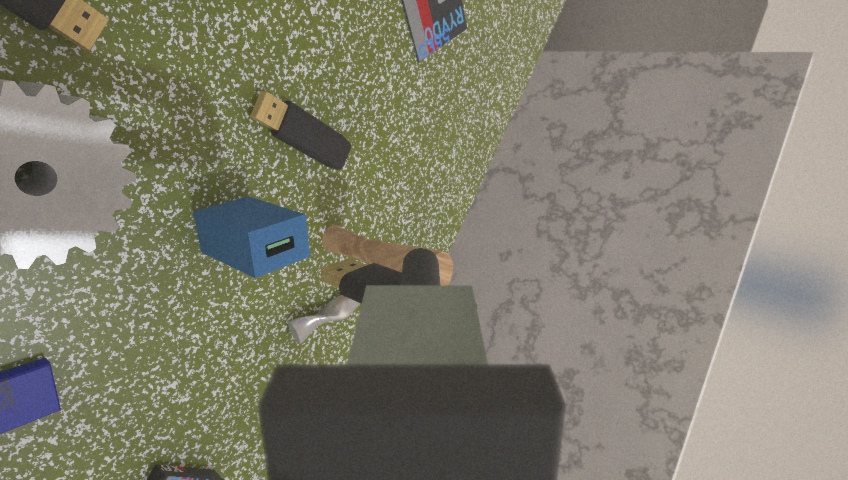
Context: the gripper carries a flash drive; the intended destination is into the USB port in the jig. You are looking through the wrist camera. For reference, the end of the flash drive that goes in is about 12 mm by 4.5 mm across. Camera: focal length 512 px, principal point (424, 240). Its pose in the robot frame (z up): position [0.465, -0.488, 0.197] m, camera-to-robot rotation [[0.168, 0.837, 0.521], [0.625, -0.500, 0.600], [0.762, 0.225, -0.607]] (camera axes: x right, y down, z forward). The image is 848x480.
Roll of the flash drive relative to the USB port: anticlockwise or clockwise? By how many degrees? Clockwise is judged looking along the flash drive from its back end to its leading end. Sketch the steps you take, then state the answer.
Across its leading end, its midline runs from (335, 263) to (336, 275)
Matched to the USB port, that would run from (334, 263) to (336, 275)
So it's rolled about 2° clockwise
Answer: 2° clockwise
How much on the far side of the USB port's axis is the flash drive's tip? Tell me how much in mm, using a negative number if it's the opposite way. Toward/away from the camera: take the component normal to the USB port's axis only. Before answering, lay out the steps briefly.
Leading end at (335, 269), USB port at (280, 246)
Gap along the axis ≈ 35.2 mm
Pushed straight in, it lands at (272, 244)
Its miss has a component of 7.5 px nearer to the camera
Scale that way ≈ 2.2 px/mm
Offset = 7.5 / 2.2 = 3.4 mm
Answer: -3.4
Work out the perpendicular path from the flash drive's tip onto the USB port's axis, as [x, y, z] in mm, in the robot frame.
[2.4, 2.5, 0.0]
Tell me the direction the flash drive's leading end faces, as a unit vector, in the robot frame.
[0.03, 0.03, -1.00]
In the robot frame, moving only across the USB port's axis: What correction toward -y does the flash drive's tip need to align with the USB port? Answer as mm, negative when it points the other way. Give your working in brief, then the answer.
Move toward the bottom of the picture ≈ -0.4 mm, along [0.65, -0.76, 0.00]
Move further from the camera ≈ 3.4 mm, along [0.76, 0.65, 0.00]
y: -0.4 × -0.76 + 3.4 × 0.65 = 2.5 mm
Answer: -2.5
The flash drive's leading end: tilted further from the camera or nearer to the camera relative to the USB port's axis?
further
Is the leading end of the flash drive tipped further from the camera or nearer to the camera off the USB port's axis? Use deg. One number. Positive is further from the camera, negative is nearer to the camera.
+2
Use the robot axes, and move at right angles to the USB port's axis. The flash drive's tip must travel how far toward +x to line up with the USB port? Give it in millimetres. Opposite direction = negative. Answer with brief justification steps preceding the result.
Move toward the bottom of the picture ≈ -0.4 mm, along [0.65, -0.76, 0.00]
Move further from the camera ≈ 3.4 mm, along [0.76, 0.65, 0.00]
x: -0.4 × 0.65 + 3.4 × 0.76 = 2.3 mm
Answer: +2.3
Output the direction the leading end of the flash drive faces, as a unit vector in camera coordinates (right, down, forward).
[-0.74, -0.21, 0.64]
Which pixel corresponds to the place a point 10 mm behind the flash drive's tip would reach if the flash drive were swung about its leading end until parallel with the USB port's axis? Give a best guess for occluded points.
(356, 277)
